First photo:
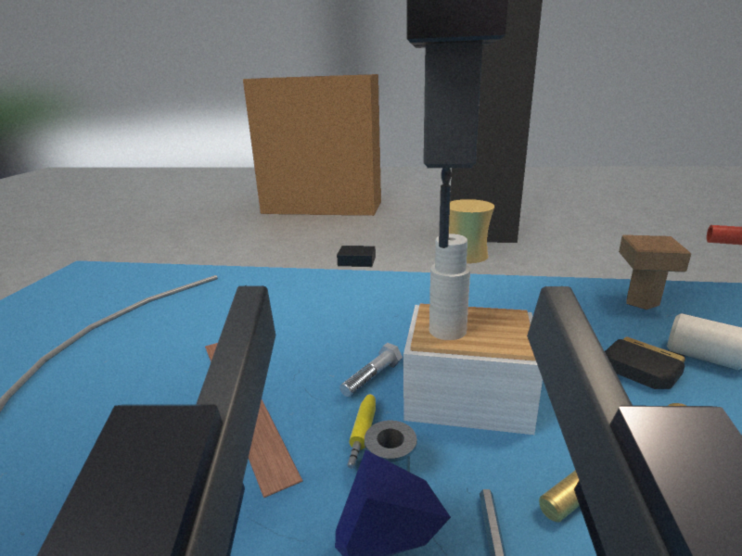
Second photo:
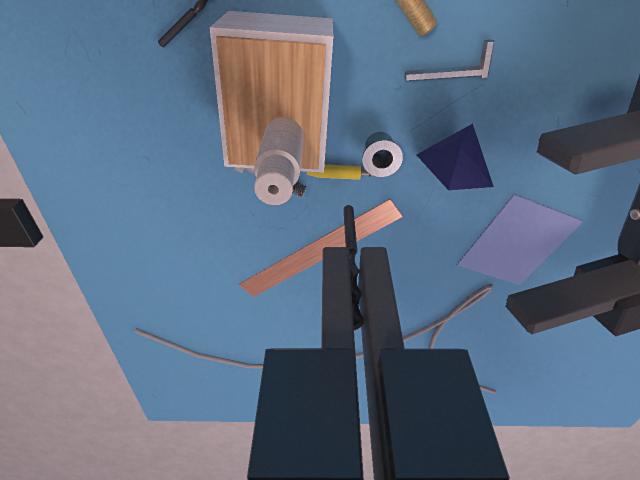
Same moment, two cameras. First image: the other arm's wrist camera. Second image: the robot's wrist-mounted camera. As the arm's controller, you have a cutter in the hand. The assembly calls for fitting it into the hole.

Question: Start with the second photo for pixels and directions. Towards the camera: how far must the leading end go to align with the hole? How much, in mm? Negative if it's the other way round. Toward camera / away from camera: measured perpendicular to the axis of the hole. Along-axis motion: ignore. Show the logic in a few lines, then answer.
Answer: The second photo: leading end at [348, 208], hole at [273, 189]
The first photo: leading end at [443, 246], hole at [451, 238]
Let g be the gap along the axis, d the offset away from the second photo's camera, and s the offset to the right in the second photo
s ≈ 28.0 mm
In the second photo it looks 0.8 mm out along the axis: 0.53 g + 0.83 d - 0.15 s = 0.8
In the first photo it looks -3.2 mm out along the axis: 0.94 g + 0.01 d - 0.33 s = -3.2
Solving: g = 6.4 mm, d = 1.9 mm
So: 1.9
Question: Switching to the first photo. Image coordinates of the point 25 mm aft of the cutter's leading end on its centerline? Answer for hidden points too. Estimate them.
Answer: [445, 183]
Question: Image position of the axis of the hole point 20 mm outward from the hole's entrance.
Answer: [453, 194]
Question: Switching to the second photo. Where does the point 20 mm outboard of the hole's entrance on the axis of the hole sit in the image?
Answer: [266, 221]
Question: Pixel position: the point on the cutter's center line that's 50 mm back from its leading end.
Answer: [356, 314]
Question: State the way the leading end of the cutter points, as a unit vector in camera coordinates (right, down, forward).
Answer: [0.00, -0.62, 0.78]
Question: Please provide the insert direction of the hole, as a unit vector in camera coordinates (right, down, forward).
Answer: [0.00, -0.62, 0.78]
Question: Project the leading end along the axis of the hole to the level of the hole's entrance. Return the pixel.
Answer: [347, 199]
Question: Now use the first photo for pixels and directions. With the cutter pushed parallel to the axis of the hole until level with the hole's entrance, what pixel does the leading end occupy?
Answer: [442, 261]
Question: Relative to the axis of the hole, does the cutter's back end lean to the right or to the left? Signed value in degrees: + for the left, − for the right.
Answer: 0
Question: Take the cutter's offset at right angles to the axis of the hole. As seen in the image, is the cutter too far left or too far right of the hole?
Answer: Too far left
